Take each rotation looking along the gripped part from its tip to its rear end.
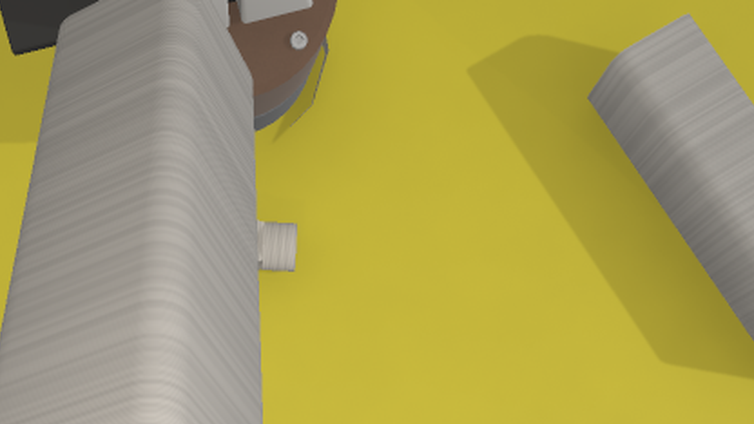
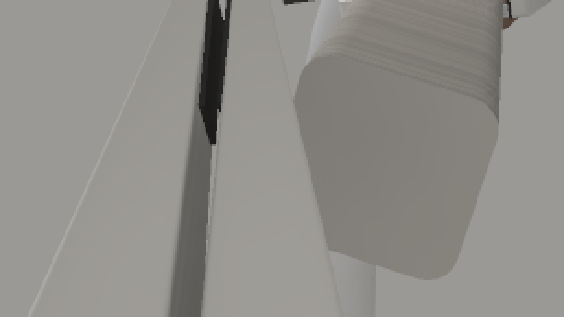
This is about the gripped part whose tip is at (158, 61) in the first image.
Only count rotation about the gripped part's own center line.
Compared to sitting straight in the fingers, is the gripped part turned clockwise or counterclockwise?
Clockwise

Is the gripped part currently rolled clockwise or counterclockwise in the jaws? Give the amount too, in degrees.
Clockwise, 25 degrees

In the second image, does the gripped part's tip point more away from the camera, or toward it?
Toward
